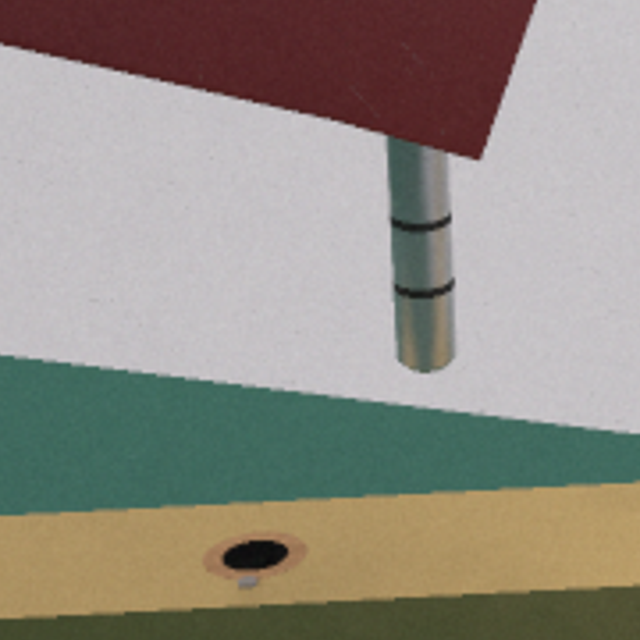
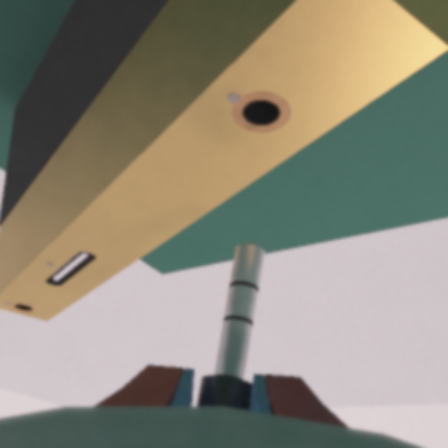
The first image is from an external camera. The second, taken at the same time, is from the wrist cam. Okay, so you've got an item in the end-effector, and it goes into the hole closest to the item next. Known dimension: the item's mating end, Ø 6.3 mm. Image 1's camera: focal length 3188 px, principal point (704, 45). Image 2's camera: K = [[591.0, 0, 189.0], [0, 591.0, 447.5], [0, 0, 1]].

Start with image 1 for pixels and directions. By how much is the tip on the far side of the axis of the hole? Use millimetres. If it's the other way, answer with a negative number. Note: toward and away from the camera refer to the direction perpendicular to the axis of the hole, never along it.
11
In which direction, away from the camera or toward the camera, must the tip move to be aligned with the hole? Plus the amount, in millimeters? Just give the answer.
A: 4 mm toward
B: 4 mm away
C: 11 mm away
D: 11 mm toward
D
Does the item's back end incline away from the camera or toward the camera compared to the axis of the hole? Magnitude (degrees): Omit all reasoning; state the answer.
Toward, 3.9°
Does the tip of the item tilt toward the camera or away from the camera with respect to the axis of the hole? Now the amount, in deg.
Away, 3.9°
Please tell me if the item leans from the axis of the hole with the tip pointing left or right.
Left
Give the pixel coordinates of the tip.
(427, 363)
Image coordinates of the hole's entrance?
(255, 555)
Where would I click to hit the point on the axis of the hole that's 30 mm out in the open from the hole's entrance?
(226, 283)
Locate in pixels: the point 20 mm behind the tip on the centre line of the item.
(419, 188)
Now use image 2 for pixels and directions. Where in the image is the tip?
(250, 247)
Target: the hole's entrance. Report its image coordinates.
(261, 112)
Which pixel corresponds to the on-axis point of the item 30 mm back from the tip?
(227, 382)
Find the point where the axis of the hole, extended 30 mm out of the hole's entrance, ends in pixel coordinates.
(247, 272)
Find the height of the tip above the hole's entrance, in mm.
15 mm
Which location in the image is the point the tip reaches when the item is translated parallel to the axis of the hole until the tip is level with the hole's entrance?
(256, 183)
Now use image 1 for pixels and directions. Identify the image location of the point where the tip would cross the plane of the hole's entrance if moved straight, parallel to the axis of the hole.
(437, 488)
